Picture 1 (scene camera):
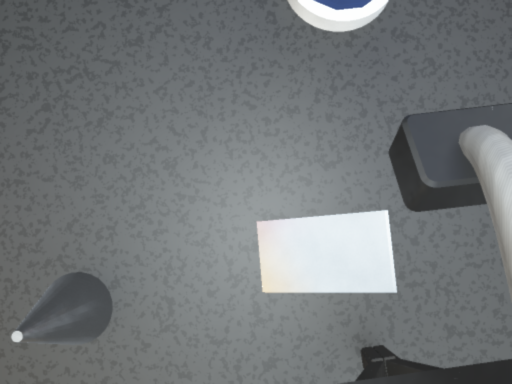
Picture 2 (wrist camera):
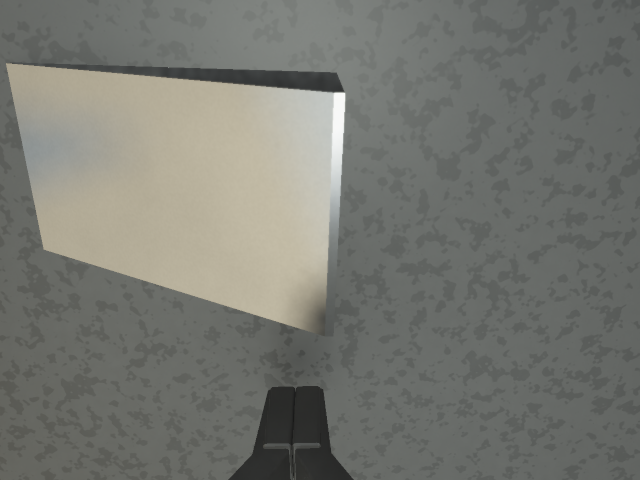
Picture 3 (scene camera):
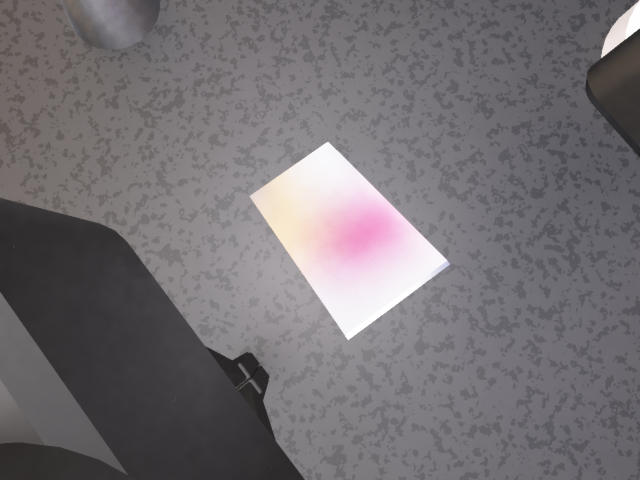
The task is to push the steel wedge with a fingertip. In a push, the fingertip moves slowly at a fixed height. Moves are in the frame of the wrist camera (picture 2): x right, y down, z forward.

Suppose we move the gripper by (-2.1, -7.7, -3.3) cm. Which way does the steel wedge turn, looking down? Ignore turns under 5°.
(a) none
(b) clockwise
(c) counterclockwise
a

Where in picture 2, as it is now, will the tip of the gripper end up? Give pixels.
(211, 159)

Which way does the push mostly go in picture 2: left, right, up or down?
up

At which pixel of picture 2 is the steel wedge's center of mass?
(216, 181)
